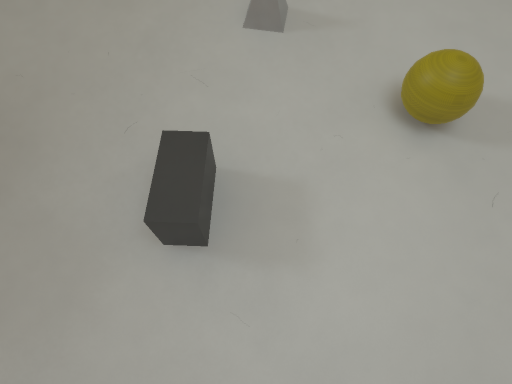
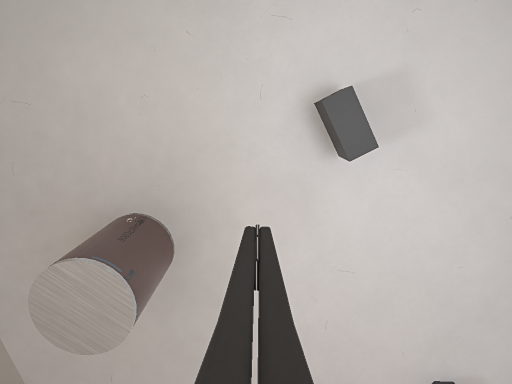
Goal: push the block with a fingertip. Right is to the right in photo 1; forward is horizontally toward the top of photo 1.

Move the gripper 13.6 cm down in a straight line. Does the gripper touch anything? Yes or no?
No
